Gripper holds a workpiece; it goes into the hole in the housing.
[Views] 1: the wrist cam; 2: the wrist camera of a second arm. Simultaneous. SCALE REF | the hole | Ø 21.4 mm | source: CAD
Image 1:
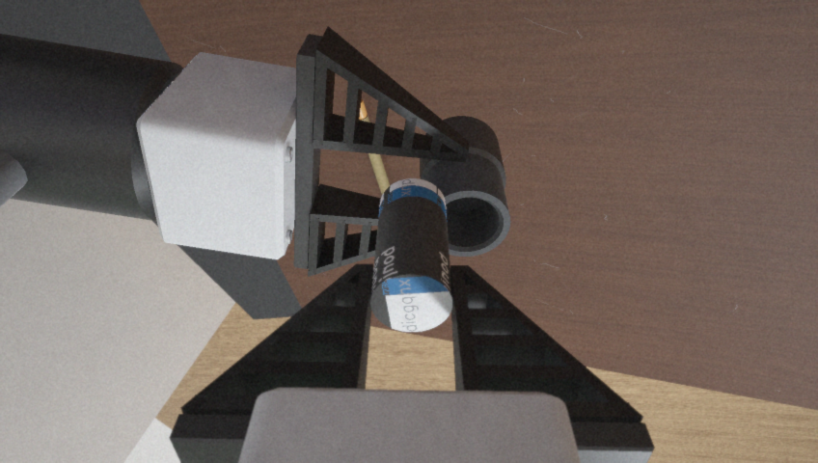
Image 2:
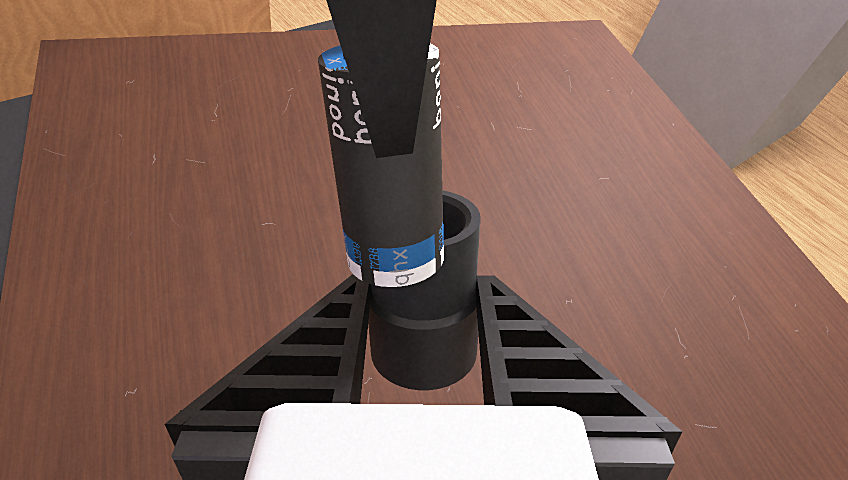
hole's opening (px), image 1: (467, 225)
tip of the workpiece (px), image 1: (412, 206)
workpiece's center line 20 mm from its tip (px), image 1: (412, 246)
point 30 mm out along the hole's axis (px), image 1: (474, 291)
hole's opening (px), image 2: (423, 215)
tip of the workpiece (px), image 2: (395, 256)
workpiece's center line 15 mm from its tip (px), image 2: (390, 196)
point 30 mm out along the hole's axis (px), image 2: (422, 97)
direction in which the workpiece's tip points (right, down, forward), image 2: [0.05, 0.82, 0.57]
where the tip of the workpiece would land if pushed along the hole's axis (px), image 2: (396, 261)
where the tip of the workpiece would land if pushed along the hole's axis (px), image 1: (412, 204)
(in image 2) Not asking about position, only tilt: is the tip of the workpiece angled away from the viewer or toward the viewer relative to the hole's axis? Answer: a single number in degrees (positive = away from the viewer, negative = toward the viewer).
0
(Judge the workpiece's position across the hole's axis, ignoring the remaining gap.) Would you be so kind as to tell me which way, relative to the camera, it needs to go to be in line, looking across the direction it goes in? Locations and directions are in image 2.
Away from the camera
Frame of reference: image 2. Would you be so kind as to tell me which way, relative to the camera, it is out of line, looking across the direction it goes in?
Toward the camera
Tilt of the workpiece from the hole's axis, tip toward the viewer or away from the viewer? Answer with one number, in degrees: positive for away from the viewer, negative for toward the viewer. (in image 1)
2
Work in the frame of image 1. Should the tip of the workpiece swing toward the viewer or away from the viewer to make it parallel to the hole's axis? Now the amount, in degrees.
toward, 2 deg
